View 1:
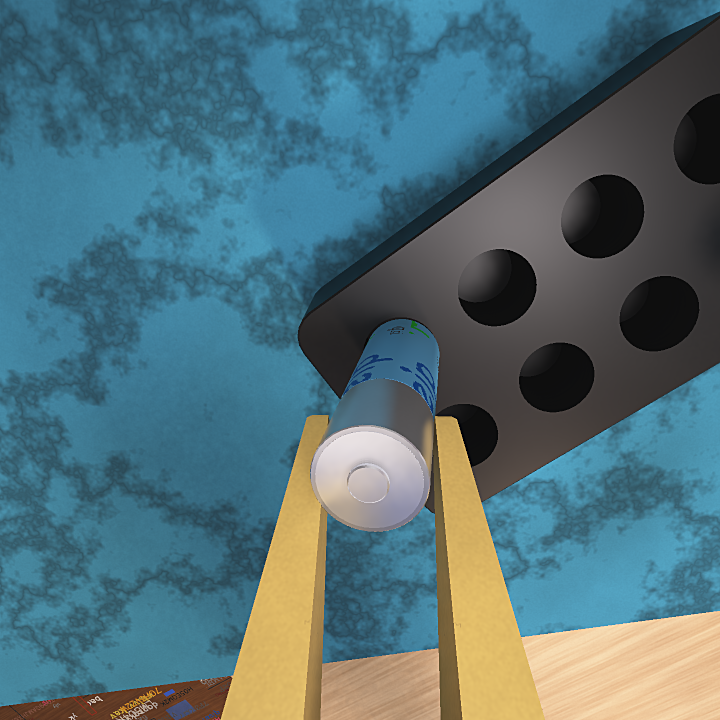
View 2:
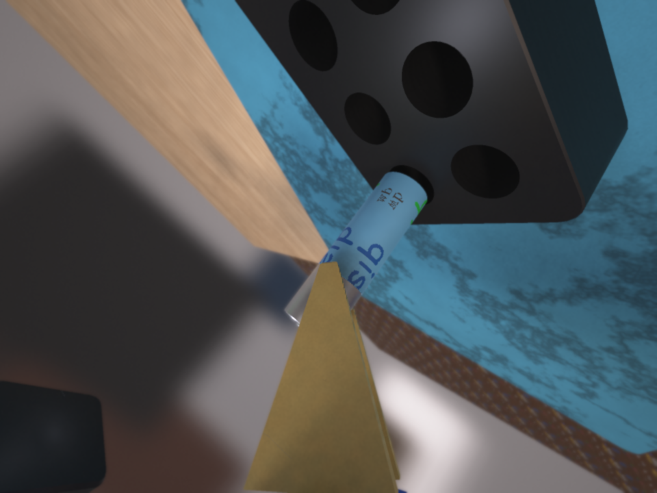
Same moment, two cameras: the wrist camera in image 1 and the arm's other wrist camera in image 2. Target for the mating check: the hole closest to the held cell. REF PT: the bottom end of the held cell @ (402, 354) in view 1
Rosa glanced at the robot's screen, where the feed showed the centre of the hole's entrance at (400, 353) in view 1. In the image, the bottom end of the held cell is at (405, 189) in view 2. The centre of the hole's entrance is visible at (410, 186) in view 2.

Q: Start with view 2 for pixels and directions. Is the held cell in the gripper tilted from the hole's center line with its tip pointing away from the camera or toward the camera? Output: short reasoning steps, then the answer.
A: Tip at (405, 189)
30 mm back along its center line: (365, 244)
If it were straight, that would be at (363, 239)
The difference has a component of 3.1 px away from the camera
At about 0.96 px/mm, that's 3.1 / 0.96 = 3.2 mm
Its rear end leans asin(3.2 / 30) = 6° that way, so its tip points toward the camera
Answer: Toward

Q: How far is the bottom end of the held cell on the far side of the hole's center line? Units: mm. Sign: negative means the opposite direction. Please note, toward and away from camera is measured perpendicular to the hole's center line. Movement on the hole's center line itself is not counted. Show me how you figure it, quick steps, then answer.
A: View 2: tip at (405, 189), hole at (410, 186)
View 1: tip at (402, 354), hole at (400, 353)
Let g be the gap along the axis, d the offset away from view 2's camera, and s the offset to the right in view 2
s ≈ -0.9 mm
In view 2 it looks 2.3 mm out along the axis: 0.81 g + 0.59 d = 2.3
In view 1 it looks 0.6 mm across the axis (right is positive): -0.83 d - 0.56 s = 0.6
Solving: g = 2.9 mm, d = -0.1 mm
Answer: -0.1

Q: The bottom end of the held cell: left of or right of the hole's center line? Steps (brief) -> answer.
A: Tip at (405, 189), hole at (410, 186)
Gap along the axis ≈ 2.9 mm
Pushed straight in, it lands at (408, 184)
Its miss has a component of 2.1 px left
Scale that way ≈ 2.35 px/mm
Offset = 2.1 / 2.35 = 0.9 mm
Answer: Left

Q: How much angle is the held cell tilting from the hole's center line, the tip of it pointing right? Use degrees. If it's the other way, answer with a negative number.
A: -4

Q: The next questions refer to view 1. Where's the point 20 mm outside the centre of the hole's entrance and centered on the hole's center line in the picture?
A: (403, 377)

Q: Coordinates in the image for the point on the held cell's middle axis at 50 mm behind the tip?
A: (382, 430)

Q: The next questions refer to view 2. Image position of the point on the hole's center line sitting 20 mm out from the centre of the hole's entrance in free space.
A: (383, 218)

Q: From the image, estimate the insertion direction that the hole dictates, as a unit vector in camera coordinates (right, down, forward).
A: [0.63, -0.72, 0.29]

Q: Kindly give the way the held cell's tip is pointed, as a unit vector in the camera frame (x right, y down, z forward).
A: [0.59, -0.78, 0.19]

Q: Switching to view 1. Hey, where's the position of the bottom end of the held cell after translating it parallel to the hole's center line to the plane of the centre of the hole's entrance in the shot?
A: (402, 351)
